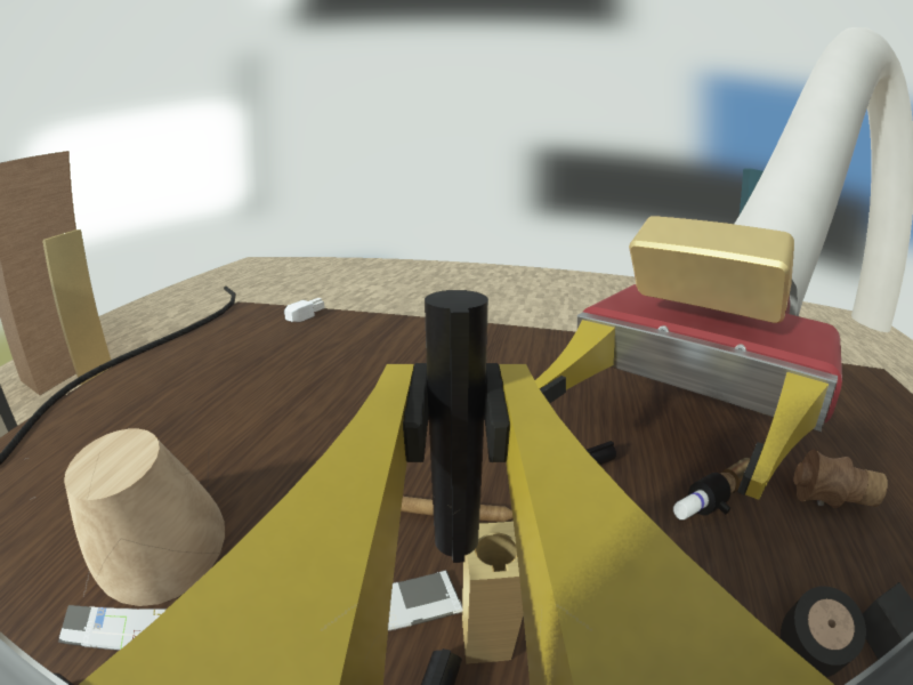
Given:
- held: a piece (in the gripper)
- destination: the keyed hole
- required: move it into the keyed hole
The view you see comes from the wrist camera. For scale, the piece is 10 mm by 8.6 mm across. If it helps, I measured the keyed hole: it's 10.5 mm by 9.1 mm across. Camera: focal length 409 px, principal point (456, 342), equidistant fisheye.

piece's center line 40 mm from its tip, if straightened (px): (456, 359)
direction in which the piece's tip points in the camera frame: [0.00, 0.92, 0.40]
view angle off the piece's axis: 39°
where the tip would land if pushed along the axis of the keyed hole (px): (456, 561)
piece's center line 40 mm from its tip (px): (456, 359)

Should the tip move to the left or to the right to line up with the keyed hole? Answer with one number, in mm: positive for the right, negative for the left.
8

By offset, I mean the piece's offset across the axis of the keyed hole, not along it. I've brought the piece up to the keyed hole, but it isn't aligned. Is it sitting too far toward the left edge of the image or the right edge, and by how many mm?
The left edge, 8 mm

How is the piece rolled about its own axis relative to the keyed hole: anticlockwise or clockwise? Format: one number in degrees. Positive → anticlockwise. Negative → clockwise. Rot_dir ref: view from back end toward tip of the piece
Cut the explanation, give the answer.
1

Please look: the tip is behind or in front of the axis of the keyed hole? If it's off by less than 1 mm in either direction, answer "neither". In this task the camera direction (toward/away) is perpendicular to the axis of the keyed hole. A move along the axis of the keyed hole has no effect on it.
in front

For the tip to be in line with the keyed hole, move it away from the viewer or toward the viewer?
away
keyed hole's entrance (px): (496, 549)
